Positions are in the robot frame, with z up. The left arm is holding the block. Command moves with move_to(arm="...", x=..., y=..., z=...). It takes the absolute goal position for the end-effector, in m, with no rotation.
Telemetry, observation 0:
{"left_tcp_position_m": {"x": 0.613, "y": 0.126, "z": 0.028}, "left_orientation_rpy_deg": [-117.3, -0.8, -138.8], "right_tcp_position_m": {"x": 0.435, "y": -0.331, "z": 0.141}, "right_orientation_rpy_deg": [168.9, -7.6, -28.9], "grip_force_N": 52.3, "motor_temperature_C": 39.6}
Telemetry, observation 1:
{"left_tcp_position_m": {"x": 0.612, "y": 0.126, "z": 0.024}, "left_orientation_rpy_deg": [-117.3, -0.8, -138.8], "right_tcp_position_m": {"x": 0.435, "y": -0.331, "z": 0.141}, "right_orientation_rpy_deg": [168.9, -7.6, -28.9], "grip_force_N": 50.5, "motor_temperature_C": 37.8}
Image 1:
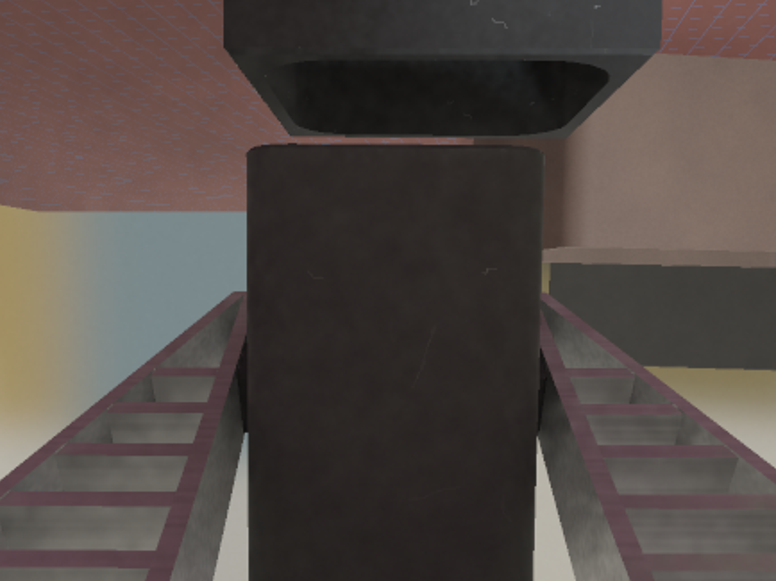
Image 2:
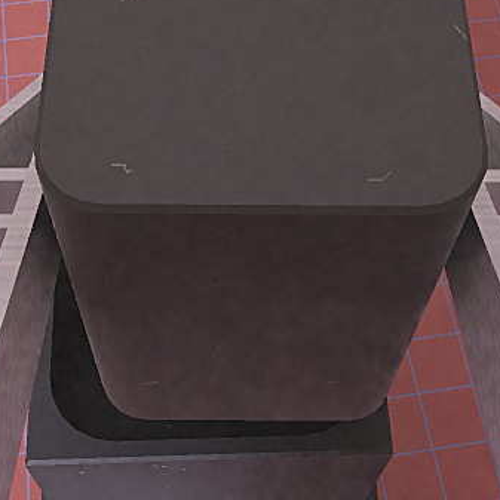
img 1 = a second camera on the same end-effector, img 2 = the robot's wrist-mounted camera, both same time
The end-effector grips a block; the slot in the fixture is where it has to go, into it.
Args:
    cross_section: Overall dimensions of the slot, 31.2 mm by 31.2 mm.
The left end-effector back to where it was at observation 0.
move_to(arm="left", x=0.613, y=0.126, z=0.028)
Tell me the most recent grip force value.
50.5 N
